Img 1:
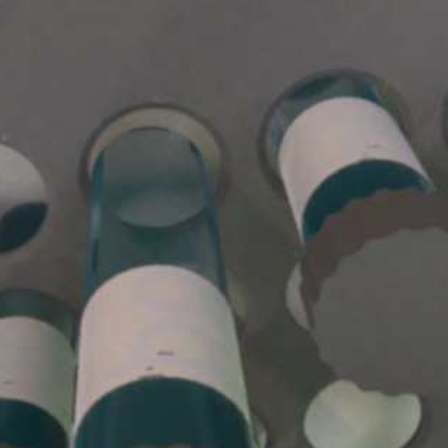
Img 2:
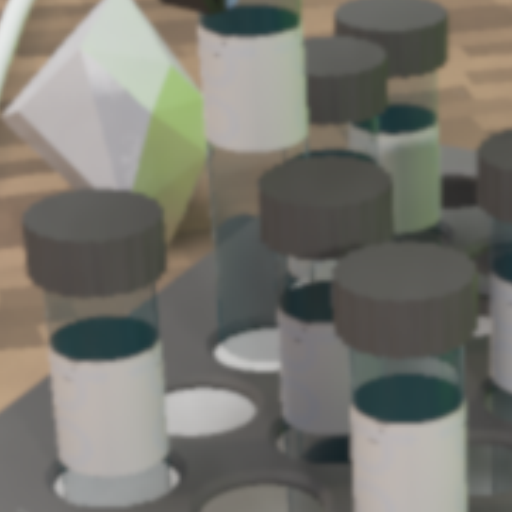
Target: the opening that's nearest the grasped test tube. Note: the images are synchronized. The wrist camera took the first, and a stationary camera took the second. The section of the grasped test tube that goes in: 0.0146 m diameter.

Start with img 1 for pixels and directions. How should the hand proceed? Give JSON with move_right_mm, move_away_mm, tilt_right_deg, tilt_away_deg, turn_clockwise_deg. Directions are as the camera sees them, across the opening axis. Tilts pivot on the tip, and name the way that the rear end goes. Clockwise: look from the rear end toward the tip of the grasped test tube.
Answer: {"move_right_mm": 0.7, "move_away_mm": -0.3, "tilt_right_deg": 0, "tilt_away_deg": 0, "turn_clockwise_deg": 0}
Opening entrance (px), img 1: (155, 174)
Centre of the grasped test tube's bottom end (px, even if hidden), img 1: (149, 177)
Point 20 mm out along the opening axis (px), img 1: (160, 254)
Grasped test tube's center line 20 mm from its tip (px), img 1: (153, 257)
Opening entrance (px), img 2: (270, 342)
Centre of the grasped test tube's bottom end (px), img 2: (268, 343)
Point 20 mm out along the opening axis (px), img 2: (263, 221)
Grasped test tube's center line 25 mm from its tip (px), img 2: (259, 191)
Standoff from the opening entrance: 0.2 mm
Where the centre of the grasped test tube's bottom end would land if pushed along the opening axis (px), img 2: (268, 344)
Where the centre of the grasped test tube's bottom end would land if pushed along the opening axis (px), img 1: (149, 176)
